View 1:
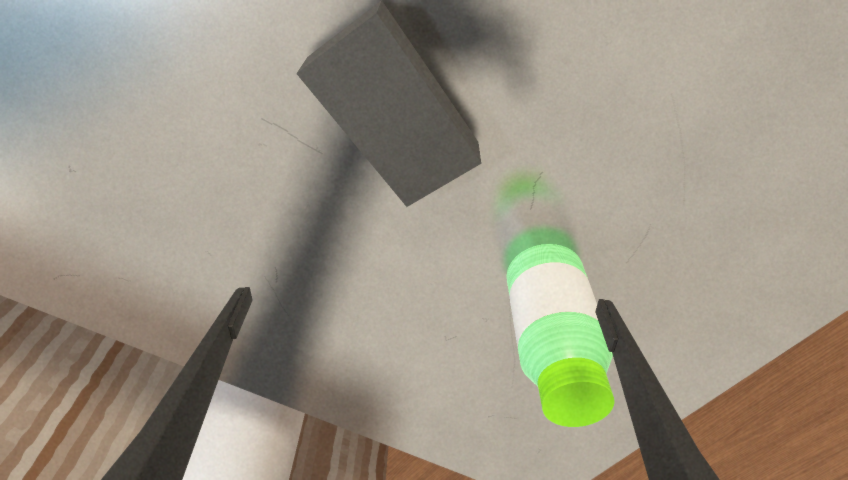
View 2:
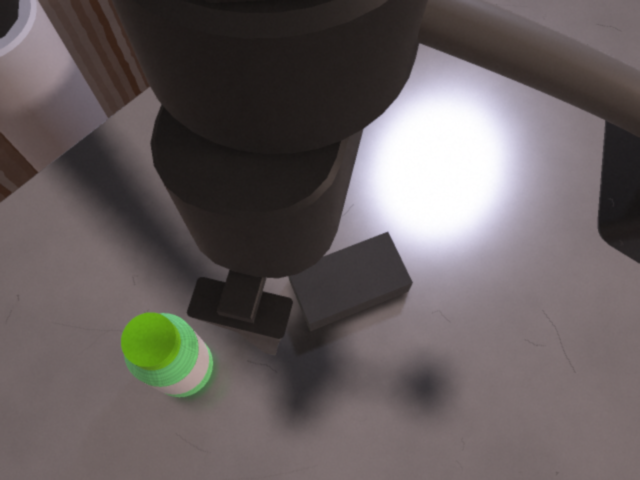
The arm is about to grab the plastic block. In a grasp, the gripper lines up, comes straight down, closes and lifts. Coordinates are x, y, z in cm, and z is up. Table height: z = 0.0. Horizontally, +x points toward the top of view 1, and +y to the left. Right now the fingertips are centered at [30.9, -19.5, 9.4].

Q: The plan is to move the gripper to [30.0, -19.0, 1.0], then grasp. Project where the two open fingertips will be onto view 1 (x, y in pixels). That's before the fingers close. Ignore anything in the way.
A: [297, 182] and [536, 190]

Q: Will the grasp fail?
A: Yes.
